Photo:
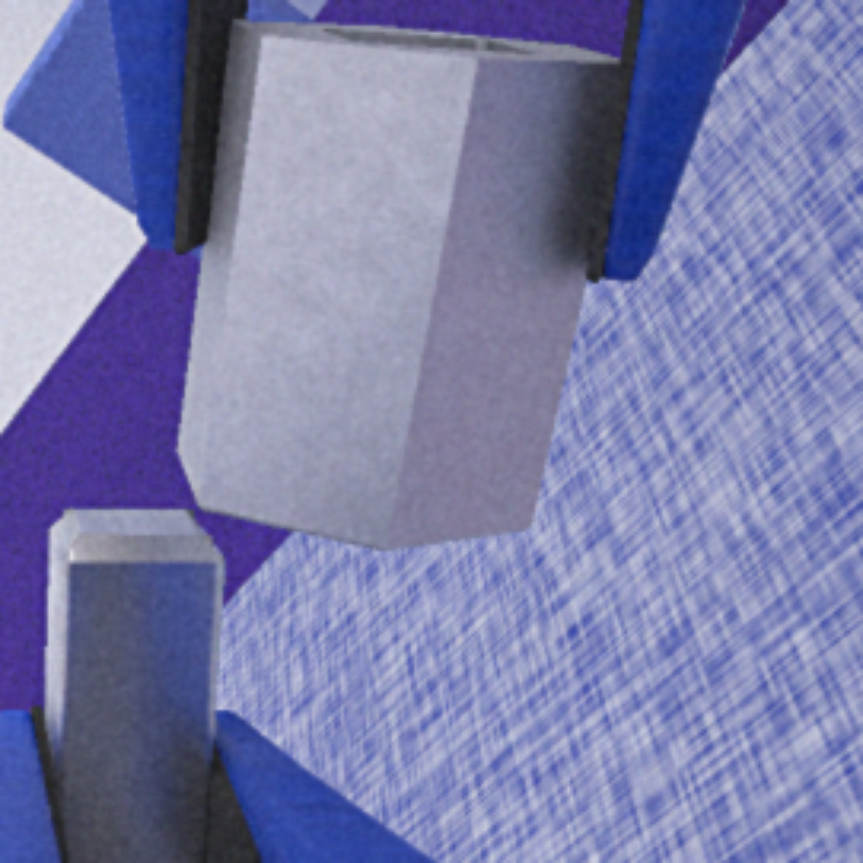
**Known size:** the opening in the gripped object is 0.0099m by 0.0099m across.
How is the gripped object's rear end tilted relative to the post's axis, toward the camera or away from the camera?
Toward
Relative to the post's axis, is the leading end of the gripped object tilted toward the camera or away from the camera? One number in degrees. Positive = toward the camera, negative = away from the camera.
-5.7
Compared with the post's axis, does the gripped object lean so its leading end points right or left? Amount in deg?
Left, 4.5 degrees
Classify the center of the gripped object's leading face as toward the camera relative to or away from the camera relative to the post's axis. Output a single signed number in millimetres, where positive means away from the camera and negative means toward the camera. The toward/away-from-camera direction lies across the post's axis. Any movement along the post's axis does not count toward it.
4.8
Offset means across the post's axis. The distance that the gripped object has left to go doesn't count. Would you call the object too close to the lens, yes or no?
No
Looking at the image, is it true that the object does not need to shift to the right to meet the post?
Yes
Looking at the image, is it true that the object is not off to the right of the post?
No
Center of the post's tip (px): x=135, y=521
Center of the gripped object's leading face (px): x=345, y=492
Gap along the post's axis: 1.3 mm
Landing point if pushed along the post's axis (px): x=343, y=513
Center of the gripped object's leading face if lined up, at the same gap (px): x=136, y=500
